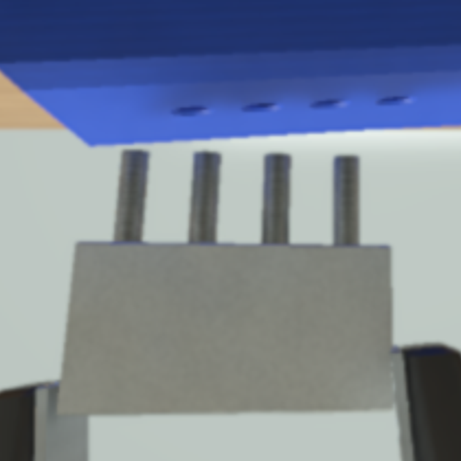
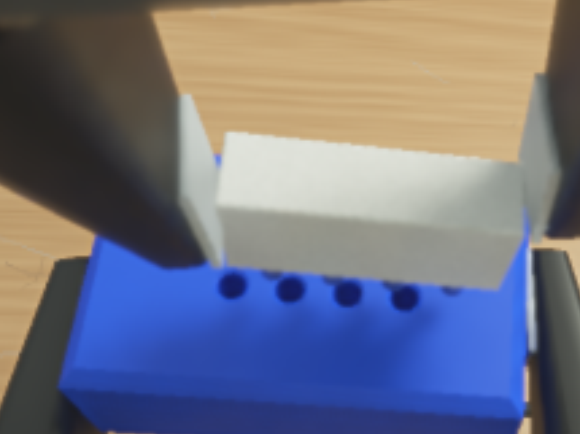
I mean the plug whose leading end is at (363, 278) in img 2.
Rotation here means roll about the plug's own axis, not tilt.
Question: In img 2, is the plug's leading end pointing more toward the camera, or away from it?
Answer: Away
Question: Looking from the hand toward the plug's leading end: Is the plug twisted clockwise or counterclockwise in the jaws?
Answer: Clockwise
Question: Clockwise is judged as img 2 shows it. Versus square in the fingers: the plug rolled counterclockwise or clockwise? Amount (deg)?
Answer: Clockwise, 8°
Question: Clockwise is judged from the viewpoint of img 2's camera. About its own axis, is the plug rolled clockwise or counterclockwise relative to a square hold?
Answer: Clockwise
